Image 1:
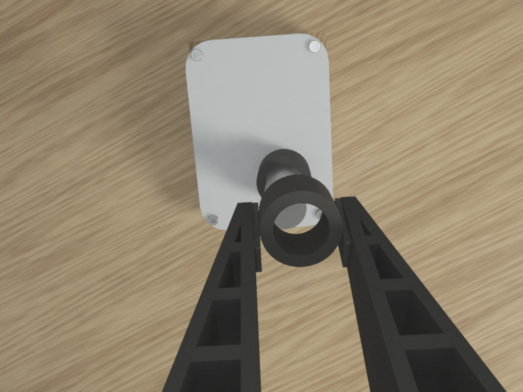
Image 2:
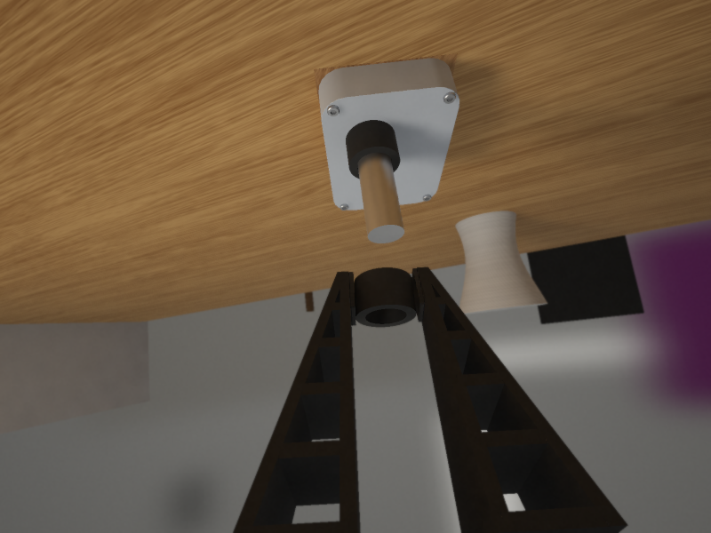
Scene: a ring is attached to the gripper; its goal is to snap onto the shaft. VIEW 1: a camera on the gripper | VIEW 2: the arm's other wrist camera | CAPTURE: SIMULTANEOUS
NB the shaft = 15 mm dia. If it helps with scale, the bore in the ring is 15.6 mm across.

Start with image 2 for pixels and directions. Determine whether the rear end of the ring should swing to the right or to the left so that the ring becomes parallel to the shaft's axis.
Right
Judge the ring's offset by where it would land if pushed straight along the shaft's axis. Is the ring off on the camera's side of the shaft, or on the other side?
the other side
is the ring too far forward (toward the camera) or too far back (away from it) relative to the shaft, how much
too far back, 4.4 mm
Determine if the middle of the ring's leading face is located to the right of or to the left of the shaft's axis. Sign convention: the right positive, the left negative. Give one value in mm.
-4.2
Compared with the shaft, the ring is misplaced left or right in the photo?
Left
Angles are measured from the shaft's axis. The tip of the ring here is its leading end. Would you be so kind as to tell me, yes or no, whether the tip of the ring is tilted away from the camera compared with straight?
Yes
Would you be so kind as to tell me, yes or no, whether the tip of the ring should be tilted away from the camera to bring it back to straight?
No
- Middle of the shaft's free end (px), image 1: (284, 208)
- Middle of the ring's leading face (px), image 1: (296, 210)
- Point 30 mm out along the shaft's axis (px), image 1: (285, 239)
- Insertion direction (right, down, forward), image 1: [0.04, -0.27, 0.96]
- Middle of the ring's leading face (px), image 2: (382, 280)
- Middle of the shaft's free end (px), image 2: (386, 234)
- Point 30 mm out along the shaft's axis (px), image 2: (397, 304)
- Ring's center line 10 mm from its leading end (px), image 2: (384, 304)
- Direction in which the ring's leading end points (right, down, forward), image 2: [-0.05, -0.87, 0.48]
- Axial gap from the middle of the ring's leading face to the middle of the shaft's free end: 17.9 mm
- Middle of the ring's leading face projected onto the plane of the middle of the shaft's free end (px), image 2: (376, 241)
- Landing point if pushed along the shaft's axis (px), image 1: (295, 194)
